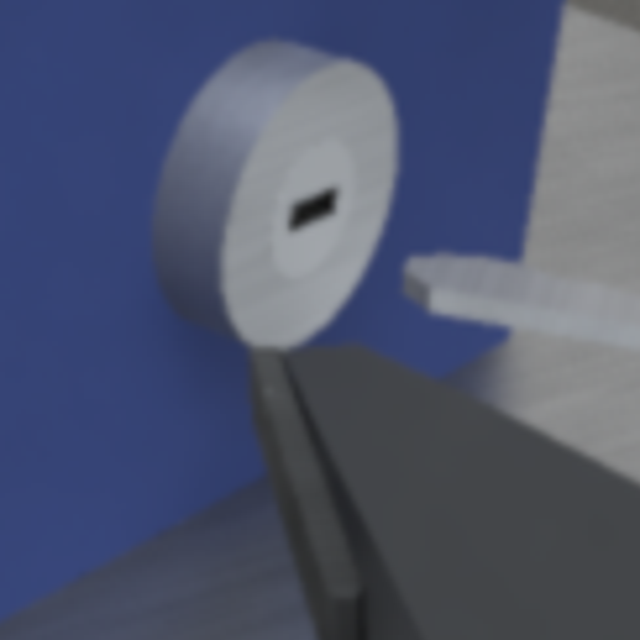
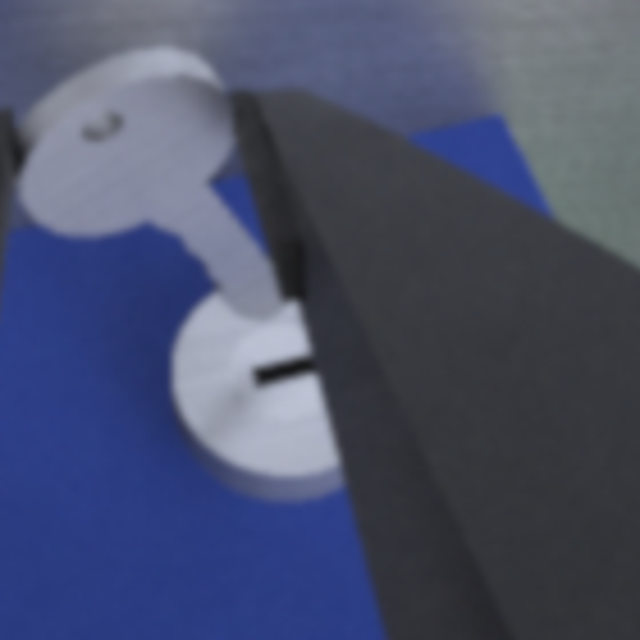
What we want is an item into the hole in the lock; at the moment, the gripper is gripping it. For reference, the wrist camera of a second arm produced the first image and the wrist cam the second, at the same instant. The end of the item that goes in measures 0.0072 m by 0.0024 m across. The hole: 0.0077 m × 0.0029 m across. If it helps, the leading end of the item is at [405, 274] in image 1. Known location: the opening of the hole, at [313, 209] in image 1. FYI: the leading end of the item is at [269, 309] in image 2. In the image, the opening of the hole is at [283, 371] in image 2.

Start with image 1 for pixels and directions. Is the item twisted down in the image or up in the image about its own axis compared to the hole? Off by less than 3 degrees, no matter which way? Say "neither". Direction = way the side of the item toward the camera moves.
Down

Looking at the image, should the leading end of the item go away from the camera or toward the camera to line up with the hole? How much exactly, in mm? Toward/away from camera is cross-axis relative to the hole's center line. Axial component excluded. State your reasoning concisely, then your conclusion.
Image 1: tip at [405, 274], hole at [313, 209]
Image 2: tip at [269, 309], hole at [283, 371]
Let g be the gap along the axis, d the offset away from image 1's camera, and s the offset downward in image 1
s ≈ 2.8 mm
In image 1 it looks 9.9 mm out along the axis: 0.87 g + 0.5 d = 9.9
In image 2 it looks -2.3 mm across the axis (right is positive): -1.0 d + 0.04 s = -2.3
Solving: g = 10.0 mm, d = 2.4 mm
Answer: Toward, 2.4 mm

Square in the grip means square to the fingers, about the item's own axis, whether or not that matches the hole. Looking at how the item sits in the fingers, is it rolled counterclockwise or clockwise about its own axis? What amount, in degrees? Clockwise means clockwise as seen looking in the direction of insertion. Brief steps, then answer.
Across its tip, its midline runs from [404, 285] to [407, 263]
Square in the fingers, that would run from [403, 287] to [408, 261]
So it's rolled about 20° counterclockwise
Answer: Counterclockwise, 20 degrees

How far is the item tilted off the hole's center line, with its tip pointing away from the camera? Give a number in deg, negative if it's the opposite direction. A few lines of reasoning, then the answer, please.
If it were straight, the item would be seen about 63° from end-on
It's seen about 82° from end-on
Its tail end leans 82 - 63 = 19° away from the camera, so its tip points toward the camera
Answer: -19
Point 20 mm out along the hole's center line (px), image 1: [500, 274]
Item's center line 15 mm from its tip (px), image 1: [571, 303]
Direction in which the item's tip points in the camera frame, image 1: [-0.94, -0.19, 0.27]
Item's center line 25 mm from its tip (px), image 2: [196, 227]
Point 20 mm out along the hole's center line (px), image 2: [290, 292]
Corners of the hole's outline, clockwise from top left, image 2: [250, 368], [309, 353], [316, 373], [257, 388]
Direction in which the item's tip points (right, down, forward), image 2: [0.40, 0.45, 0.80]
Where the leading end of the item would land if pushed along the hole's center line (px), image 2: [267, 348]
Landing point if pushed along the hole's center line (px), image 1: [314, 241]

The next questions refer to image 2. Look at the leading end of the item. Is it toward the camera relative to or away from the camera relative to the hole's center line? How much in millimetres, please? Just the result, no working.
Away, 2.9 mm

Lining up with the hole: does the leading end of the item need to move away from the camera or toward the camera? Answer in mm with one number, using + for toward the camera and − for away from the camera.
2.9
